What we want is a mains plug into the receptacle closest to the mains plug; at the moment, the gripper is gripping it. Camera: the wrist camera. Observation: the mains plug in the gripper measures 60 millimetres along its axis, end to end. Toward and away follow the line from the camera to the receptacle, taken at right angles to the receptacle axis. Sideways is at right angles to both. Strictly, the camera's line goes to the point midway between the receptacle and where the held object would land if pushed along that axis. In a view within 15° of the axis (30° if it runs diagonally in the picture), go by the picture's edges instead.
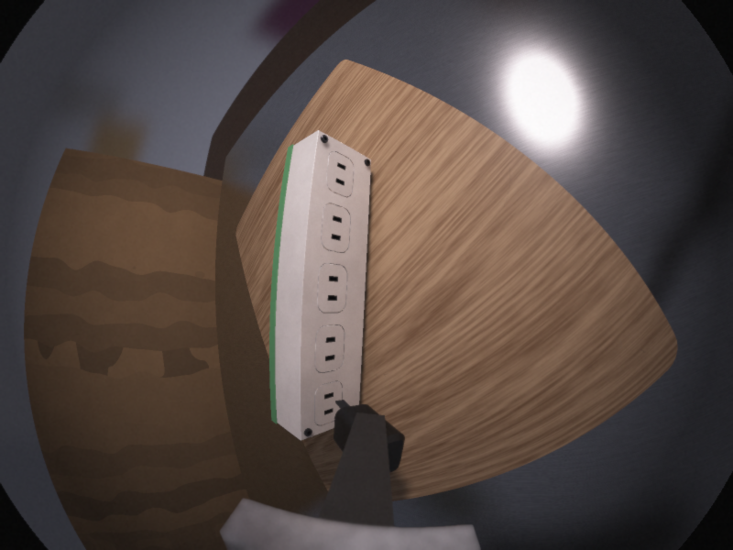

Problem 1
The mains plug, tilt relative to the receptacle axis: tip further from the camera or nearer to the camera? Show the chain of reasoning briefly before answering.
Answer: Tip at (338, 408)
10 mm back along its center line: (344, 415)
If it were straight, that would be at (349, 413)
The difference has a component of 2.3 px nearer to the camera
At about 0.94 px/mm, that's 2.3 / 0.94 = 2.4 mm
Its back end leans asin(2.4 / 10) = 14° that way, so its tip points further from the camera
Answer: further

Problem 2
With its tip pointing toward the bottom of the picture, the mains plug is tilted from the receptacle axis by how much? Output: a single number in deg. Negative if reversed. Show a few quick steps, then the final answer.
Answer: Tip at (338, 408)
10 mm back along its center line: (344, 415)
If it were straight, that would be at (349, 413)
The difference has a component of 3.7 px toward the bottom of the picture
At about 1.47 px/mm, that's 3.7 / 1.47 = 2.5 mm
Its back end leans asin(2.5 / 10) = 14° that way, so its tip points toward the top of the picture
Answer: -14

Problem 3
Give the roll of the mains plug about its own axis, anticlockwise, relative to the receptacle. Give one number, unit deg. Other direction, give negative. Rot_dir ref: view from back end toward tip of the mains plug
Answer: 0
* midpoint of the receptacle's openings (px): (328, 403)
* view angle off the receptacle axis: 47 deg
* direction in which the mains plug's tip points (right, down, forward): [-0.47, -0.02, 0.88]
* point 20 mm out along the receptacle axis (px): (349, 413)
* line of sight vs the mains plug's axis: 38 deg
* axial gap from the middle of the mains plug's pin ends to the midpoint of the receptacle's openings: 9.5 mm
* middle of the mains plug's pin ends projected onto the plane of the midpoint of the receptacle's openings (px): (329, 404)
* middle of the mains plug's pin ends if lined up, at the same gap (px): (338, 408)
